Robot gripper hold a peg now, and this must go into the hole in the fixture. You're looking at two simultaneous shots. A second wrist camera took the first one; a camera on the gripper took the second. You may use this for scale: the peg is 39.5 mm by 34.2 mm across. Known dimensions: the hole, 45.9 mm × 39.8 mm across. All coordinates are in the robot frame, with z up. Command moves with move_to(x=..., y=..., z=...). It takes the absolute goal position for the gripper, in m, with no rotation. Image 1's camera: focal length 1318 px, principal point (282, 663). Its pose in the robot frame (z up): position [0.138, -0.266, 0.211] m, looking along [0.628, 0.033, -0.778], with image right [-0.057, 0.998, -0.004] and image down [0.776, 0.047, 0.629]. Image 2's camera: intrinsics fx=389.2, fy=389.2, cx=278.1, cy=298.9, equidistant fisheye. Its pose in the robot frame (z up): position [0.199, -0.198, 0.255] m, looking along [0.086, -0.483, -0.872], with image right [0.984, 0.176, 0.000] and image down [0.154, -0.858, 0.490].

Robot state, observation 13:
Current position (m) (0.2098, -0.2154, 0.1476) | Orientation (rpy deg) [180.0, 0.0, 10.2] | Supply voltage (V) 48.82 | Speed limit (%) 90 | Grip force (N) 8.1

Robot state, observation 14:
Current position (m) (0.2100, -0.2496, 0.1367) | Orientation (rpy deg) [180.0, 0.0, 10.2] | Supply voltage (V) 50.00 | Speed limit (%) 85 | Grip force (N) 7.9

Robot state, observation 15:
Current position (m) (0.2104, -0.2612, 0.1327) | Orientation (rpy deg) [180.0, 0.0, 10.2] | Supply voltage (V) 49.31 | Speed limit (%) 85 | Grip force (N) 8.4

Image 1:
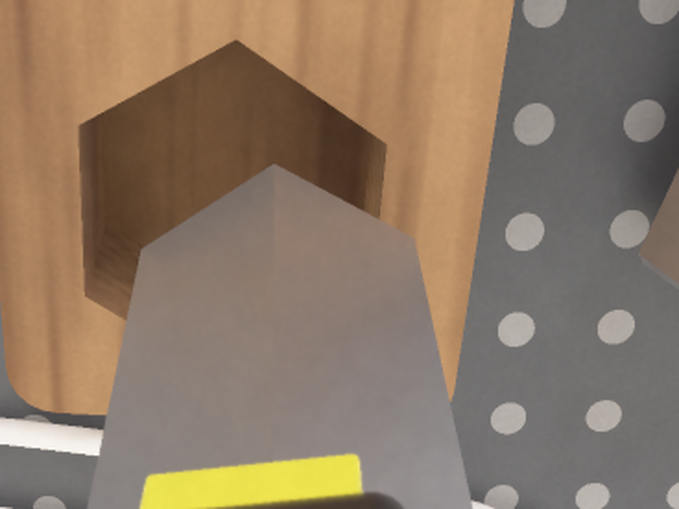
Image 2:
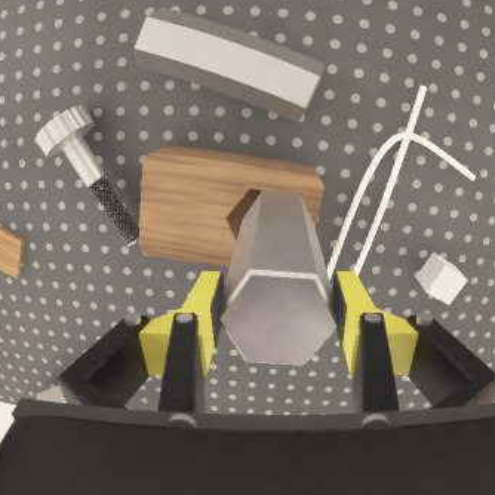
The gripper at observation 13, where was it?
(0.2098, -0.2154, 0.1476)
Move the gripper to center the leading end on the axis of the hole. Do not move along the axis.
move_to(x=0.2032, y=-0.2684, z=0.1327)
